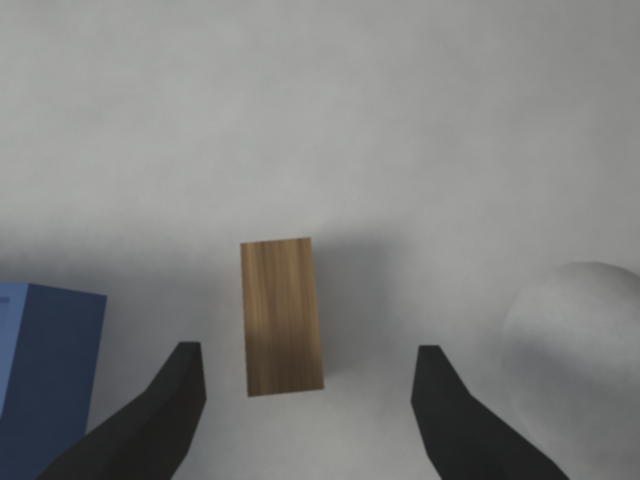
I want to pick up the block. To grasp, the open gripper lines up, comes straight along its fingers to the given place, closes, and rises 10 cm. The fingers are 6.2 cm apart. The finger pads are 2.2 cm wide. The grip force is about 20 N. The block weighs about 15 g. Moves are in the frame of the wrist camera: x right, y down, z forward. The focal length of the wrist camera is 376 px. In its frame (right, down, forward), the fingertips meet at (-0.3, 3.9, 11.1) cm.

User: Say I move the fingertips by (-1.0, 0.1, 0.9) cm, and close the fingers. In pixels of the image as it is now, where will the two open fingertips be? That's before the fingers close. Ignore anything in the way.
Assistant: (180, 366) and (375, 368)

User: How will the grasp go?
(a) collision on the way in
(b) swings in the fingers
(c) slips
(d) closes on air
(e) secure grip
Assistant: e

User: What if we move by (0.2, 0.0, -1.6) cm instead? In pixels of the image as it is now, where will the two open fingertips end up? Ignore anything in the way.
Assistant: (191, 395) and (438, 398)

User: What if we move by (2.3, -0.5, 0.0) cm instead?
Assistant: (282, 355) and (491, 358)

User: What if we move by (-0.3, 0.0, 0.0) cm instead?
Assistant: (194, 372) and (405, 374)

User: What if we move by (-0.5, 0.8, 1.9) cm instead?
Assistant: (205, 376) and (385, 379)

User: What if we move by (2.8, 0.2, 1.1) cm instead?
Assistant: (301, 364) and (491, 367)
